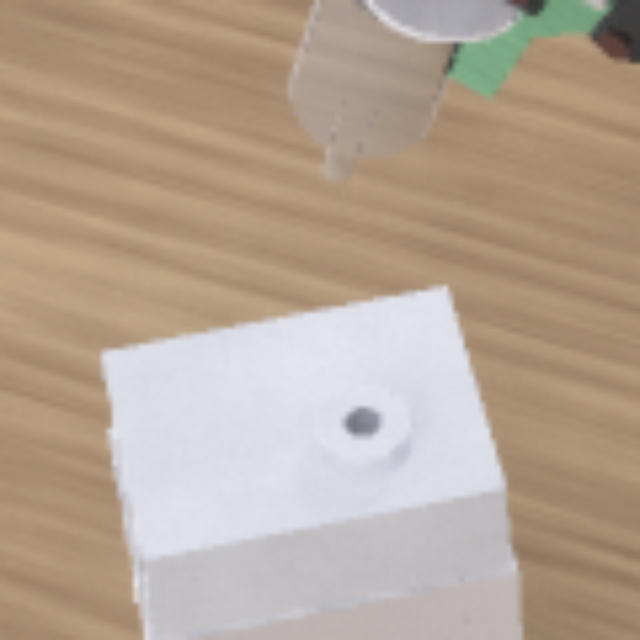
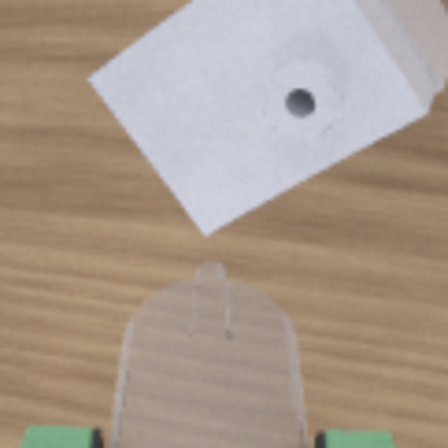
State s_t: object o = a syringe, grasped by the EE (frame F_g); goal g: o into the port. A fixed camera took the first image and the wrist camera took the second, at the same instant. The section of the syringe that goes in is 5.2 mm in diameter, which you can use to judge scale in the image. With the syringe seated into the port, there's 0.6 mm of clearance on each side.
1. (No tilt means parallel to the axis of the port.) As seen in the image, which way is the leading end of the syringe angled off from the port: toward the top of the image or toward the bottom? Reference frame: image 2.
top

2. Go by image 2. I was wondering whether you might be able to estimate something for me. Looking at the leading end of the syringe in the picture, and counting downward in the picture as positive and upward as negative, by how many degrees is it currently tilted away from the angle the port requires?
-2°

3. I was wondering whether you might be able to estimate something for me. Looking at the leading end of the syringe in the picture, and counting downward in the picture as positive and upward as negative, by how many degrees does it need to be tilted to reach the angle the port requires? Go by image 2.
+2°

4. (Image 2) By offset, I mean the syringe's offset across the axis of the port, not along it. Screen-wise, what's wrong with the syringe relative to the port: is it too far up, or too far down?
It's too far down on the screen.

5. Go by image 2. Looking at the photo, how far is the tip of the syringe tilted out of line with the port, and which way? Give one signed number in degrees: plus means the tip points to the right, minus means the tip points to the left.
-17°

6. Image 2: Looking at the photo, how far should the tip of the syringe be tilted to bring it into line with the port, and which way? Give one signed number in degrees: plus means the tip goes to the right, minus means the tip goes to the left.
17°

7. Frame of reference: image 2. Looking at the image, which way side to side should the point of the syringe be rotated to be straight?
Right

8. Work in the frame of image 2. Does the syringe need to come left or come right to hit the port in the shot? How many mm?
Left, 3 mm
